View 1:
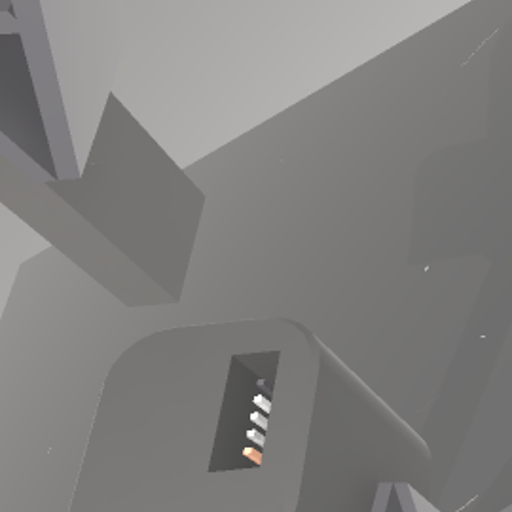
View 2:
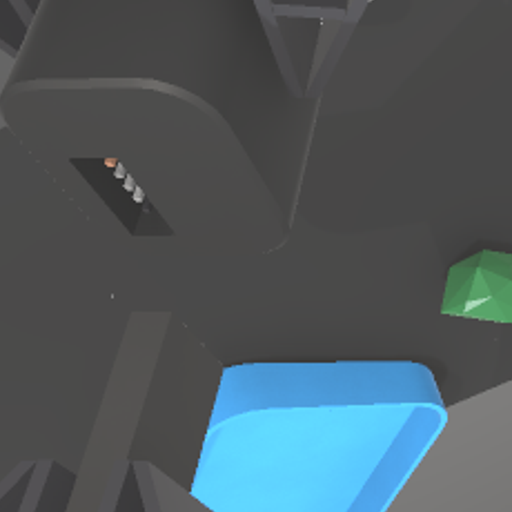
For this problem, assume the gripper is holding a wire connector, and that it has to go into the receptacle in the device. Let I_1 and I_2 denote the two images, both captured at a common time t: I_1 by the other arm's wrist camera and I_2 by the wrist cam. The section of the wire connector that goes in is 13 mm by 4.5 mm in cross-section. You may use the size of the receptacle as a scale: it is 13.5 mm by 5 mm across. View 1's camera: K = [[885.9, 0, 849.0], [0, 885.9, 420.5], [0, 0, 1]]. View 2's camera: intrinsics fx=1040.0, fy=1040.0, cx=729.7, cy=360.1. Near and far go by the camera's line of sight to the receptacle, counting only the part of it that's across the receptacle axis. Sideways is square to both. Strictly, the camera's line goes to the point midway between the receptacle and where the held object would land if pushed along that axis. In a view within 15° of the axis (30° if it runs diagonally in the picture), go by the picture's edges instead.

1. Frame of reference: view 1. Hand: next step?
Swing the wire connector's tail end 2° down in the image, pivoting on its tip. Move the wire connector 7.1 mm down in the image and 10.5 mm toward the camera. Then guide it straight in.
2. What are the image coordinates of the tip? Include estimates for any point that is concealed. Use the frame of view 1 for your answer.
x=170, y=251
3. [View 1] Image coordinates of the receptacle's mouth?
x=245, y=409
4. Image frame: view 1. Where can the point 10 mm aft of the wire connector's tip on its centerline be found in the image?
x=96, y=180
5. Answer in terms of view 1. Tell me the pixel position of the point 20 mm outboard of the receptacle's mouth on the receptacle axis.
x=96, y=301
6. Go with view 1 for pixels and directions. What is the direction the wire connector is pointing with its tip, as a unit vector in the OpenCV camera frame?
[-0.03, 0.46, 0.89]
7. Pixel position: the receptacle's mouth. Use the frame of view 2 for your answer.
x=124, y=198
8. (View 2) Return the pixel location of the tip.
x=180, y=338
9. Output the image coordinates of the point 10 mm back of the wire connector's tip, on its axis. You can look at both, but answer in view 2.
x=157, y=417
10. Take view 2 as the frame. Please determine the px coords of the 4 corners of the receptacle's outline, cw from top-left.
x=67, y=158, x=115, y=157, x=176, y=235, x=132, y=236
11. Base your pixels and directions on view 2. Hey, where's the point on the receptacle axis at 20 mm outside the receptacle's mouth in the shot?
x=72, y=356
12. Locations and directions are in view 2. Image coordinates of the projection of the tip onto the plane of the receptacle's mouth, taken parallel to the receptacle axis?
x=201, y=263
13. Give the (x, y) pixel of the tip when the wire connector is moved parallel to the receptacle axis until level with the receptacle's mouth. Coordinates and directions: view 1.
x=237, y=310
